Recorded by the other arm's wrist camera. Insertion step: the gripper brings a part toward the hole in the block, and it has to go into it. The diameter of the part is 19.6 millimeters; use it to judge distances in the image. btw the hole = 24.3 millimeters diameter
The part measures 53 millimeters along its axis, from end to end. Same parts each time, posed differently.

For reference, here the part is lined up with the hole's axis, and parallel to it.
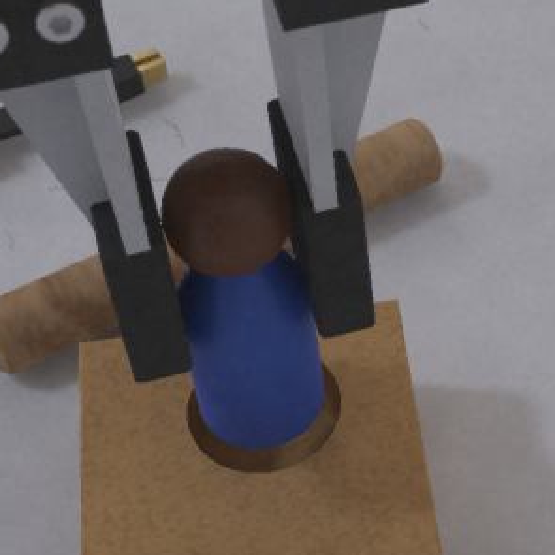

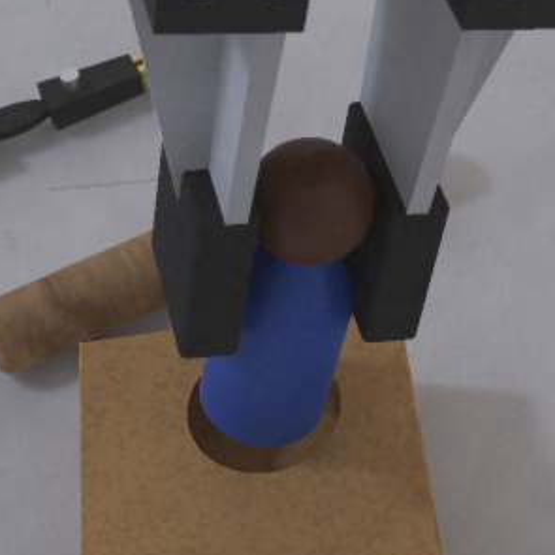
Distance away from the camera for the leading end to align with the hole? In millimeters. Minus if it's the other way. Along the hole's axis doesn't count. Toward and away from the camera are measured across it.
0.4
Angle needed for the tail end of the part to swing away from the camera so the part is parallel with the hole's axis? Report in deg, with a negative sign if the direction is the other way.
-0.3

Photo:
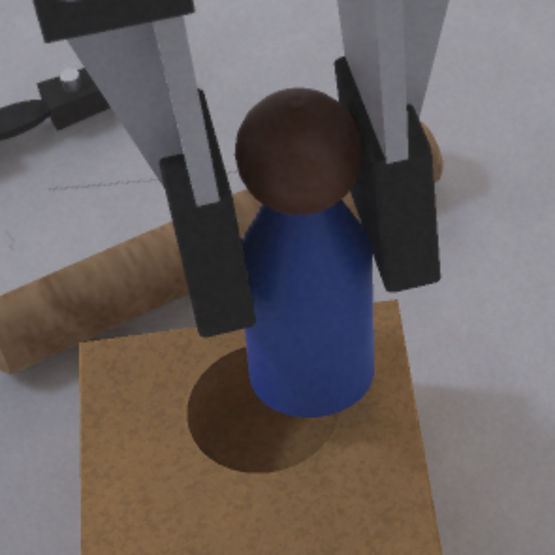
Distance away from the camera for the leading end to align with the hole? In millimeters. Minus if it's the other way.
-1.8
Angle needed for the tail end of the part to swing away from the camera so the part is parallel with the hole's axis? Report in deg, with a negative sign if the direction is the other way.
-7.6

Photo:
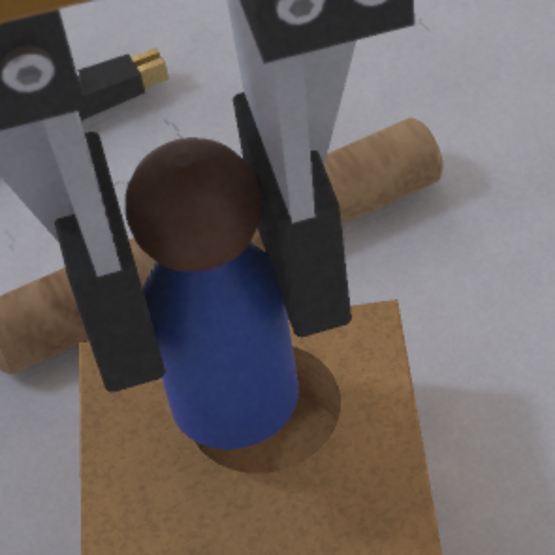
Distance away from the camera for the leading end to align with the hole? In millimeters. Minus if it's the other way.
2.6
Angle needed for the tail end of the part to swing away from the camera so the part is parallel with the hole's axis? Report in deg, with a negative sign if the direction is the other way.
0.0

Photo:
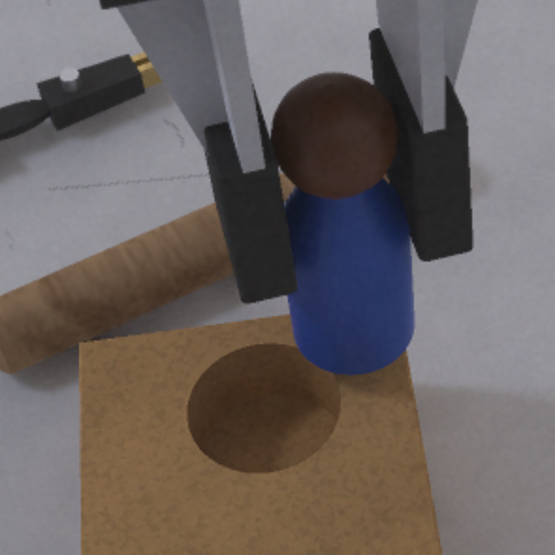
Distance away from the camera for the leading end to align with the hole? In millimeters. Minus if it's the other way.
-9.6
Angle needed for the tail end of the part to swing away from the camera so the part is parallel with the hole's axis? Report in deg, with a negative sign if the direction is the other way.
0.0
